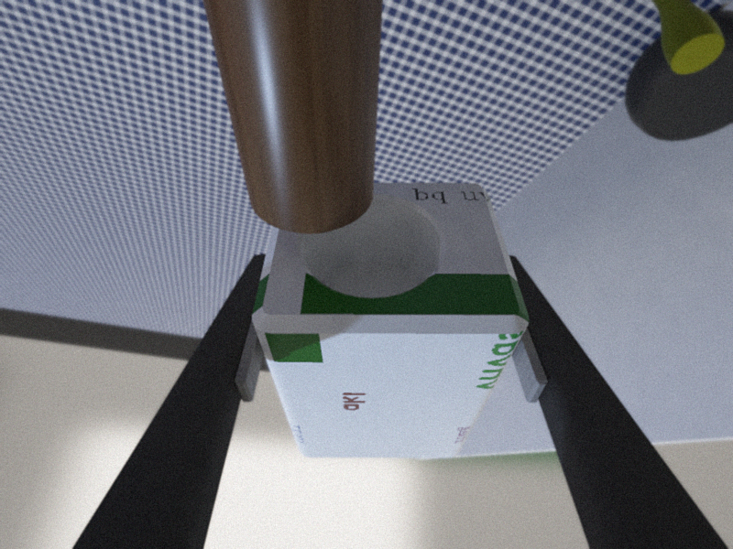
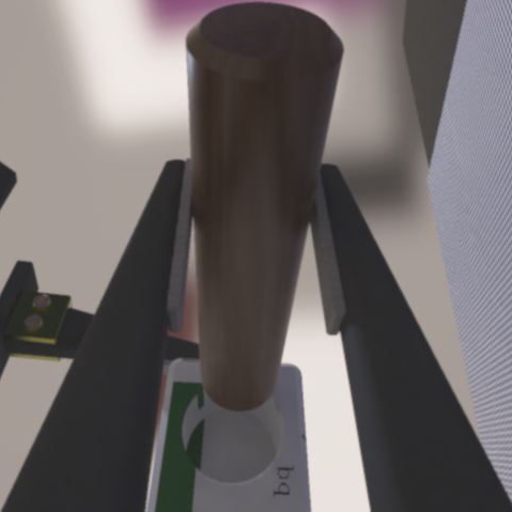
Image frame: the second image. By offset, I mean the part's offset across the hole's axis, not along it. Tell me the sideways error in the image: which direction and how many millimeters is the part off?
Right, 1 mm
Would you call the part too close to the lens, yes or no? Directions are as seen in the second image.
No
